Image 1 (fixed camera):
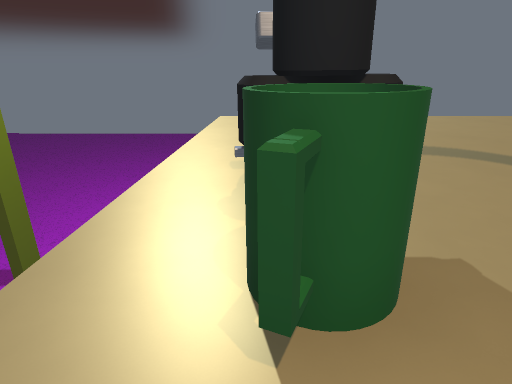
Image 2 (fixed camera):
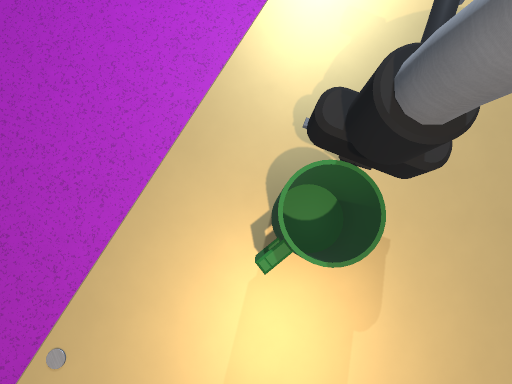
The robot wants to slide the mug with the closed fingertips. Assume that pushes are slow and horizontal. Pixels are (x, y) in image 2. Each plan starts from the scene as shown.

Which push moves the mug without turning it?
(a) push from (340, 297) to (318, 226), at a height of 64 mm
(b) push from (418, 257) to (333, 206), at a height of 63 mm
(a)
